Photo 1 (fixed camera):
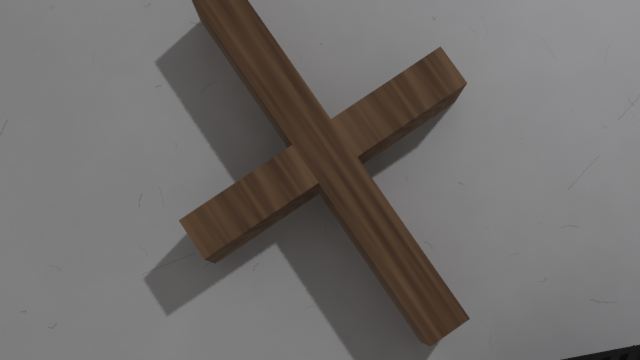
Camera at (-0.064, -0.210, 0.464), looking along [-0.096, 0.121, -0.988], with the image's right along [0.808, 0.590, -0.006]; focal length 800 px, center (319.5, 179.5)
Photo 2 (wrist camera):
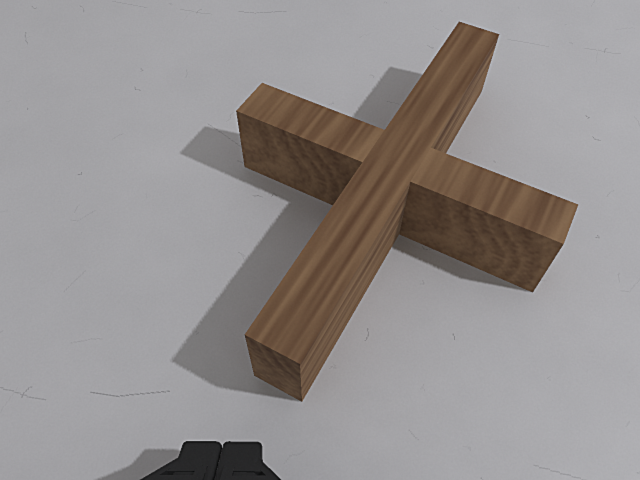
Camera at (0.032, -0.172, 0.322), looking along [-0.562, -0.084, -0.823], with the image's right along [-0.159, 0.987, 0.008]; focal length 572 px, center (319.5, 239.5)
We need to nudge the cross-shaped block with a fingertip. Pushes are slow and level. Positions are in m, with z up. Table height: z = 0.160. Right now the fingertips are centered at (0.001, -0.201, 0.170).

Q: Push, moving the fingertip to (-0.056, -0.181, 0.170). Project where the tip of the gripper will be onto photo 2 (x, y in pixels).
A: (333, 283)

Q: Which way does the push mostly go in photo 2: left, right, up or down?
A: up

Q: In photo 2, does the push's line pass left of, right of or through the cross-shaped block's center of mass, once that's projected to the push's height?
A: Through it

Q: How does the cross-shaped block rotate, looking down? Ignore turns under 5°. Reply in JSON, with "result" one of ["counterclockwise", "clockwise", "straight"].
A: {"result": "straight"}
